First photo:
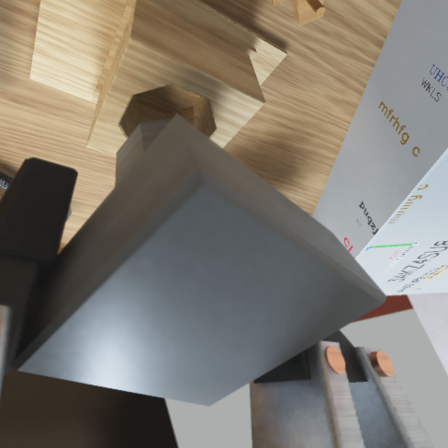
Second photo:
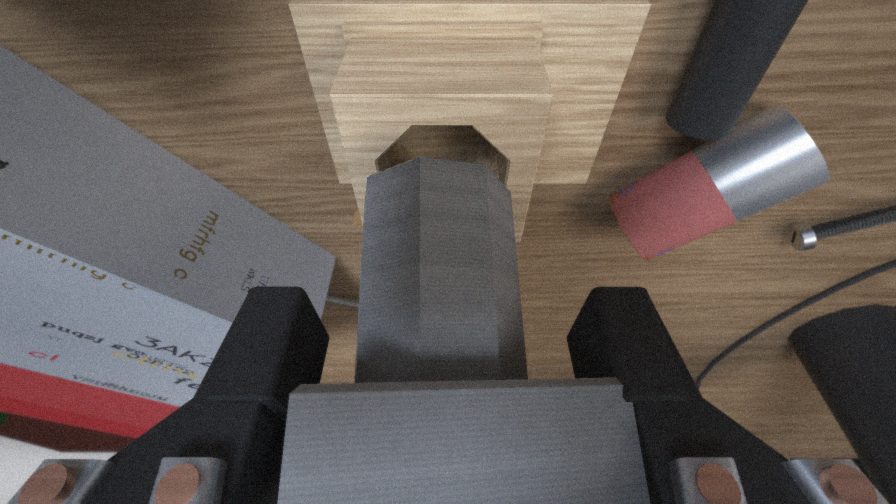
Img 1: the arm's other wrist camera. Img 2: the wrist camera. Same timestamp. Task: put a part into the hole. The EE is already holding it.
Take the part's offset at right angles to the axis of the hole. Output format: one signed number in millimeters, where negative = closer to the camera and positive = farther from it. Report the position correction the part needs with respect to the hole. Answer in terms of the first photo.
-5
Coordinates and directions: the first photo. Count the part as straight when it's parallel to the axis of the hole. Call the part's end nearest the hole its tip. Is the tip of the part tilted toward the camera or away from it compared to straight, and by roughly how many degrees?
Away from the camera, 18°
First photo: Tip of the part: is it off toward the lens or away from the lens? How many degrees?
Away from the lens, 18°
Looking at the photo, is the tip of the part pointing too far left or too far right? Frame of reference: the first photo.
It's pointing too far left.
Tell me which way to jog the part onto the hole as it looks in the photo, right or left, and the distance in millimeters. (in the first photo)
Right, 1 millimeter
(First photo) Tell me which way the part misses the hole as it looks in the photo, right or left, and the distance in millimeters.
Left, 1 millimeter
